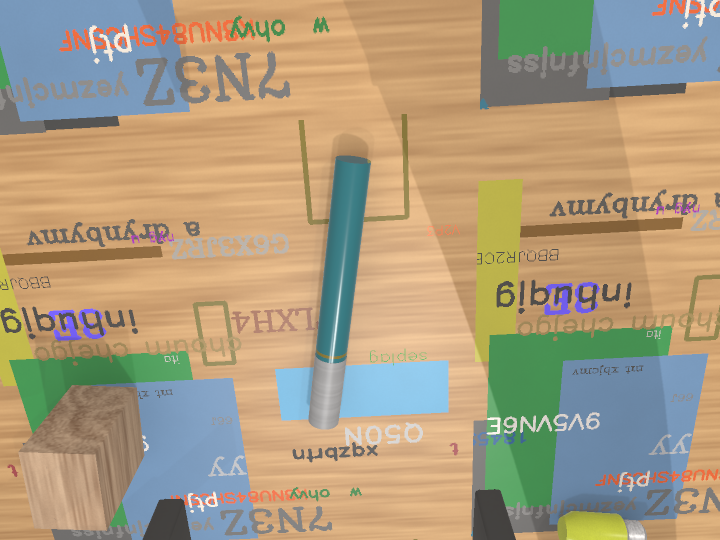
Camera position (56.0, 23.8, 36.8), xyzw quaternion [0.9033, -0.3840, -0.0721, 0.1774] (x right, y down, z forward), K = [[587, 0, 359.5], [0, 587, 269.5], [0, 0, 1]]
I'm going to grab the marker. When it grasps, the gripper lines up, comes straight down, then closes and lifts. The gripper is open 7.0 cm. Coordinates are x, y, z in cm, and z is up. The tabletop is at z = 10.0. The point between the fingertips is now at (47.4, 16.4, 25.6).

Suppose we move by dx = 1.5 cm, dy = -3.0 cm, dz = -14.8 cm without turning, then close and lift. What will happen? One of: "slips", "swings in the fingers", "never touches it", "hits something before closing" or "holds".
hits something before closing
